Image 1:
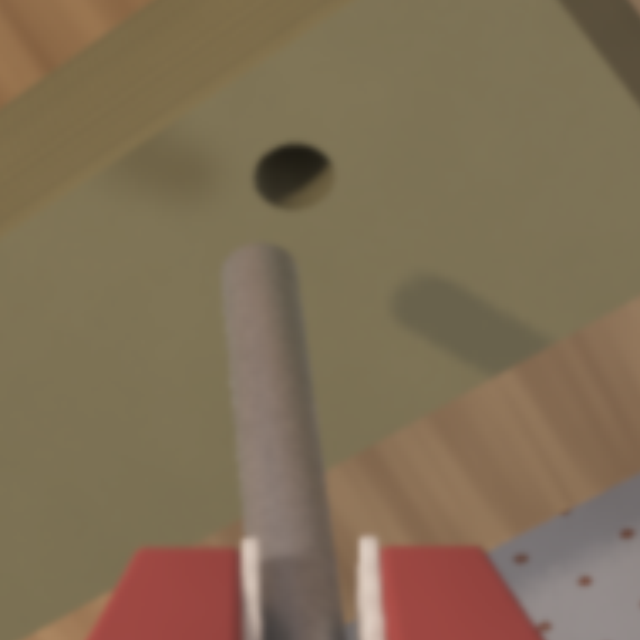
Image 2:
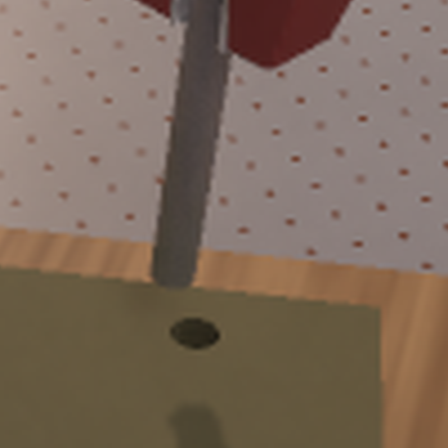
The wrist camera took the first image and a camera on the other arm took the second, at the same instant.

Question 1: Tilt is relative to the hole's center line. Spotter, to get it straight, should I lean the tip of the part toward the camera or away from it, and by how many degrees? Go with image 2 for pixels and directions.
Toward the camera, 1.8°
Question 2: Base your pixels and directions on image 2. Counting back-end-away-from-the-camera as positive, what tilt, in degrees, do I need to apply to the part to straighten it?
1.8 degrees
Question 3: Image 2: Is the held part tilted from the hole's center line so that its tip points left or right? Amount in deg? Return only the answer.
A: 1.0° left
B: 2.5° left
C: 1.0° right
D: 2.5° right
B
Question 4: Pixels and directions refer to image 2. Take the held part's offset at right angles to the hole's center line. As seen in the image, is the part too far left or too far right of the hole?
Too far left
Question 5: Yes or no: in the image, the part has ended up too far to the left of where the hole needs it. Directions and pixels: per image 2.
Yes
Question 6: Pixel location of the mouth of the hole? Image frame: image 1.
[294, 177]
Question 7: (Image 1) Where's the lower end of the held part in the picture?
[259, 273]
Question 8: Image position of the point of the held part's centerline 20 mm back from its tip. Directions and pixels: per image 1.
[280, 456]
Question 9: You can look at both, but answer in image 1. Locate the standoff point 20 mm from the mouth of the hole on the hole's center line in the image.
[302, 346]
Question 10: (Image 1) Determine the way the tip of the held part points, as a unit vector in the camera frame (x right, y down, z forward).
[-0.05, -0.71, 0.70]
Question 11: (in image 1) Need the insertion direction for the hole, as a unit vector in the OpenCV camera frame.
[0.00, -0.72, 0.70]
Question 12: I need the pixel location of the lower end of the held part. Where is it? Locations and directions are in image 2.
[172, 274]
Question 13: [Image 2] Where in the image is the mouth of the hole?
[194, 333]
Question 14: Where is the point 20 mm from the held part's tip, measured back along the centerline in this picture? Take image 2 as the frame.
[193, 141]
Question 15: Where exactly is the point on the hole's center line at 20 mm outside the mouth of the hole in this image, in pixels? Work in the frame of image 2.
[209, 203]
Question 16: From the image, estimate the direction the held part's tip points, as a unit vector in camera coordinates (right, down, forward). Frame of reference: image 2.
[-0.12, 0.68, 0.72]
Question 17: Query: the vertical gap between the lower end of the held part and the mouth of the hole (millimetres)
9
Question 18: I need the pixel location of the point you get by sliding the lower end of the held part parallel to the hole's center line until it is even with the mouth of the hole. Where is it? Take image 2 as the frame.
[166, 330]
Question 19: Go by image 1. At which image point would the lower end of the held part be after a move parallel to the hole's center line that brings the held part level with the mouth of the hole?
[257, 201]
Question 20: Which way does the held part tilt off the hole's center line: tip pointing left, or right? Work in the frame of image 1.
left
